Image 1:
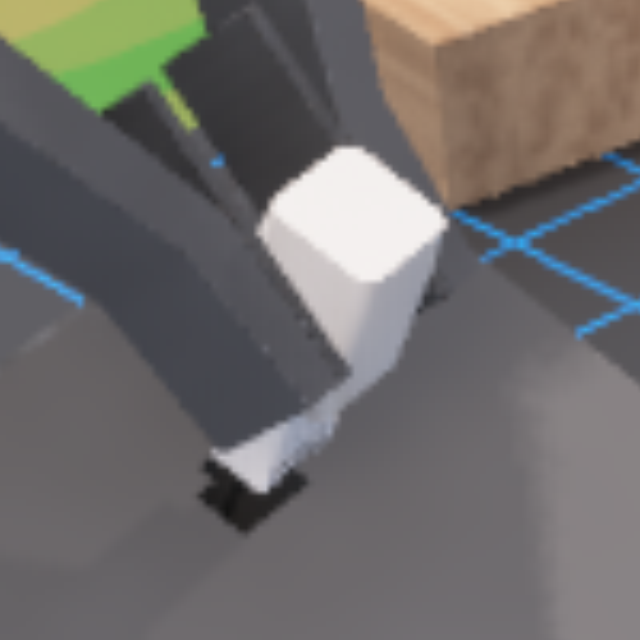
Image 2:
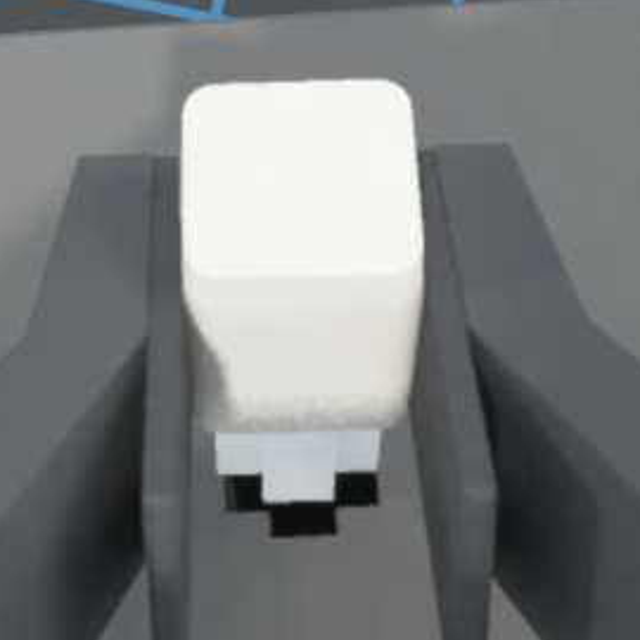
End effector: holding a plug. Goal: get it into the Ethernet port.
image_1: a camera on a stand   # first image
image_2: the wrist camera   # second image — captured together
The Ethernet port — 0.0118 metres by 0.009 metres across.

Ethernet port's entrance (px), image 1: [253, 488]
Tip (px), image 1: [271, 447]
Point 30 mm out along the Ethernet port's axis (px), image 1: [337, 294]
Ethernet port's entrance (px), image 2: [300, 468]
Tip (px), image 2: [295, 432]
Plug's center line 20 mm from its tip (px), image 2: [297, 305]
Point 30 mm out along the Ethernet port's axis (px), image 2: [277, 276]
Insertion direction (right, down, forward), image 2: [0.10, 0.54, 0.84]
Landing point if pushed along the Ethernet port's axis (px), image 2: [299, 468]
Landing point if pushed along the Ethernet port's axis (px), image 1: [254, 488]

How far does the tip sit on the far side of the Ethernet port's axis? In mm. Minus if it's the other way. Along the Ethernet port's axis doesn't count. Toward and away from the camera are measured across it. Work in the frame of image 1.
0.1

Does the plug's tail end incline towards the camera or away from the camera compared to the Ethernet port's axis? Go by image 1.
Towards

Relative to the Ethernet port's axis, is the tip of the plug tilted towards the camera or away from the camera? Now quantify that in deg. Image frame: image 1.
Away, 2.9°

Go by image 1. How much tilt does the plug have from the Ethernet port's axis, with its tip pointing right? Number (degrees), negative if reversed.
1.9

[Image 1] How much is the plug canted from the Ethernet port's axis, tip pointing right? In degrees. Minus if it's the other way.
1.9
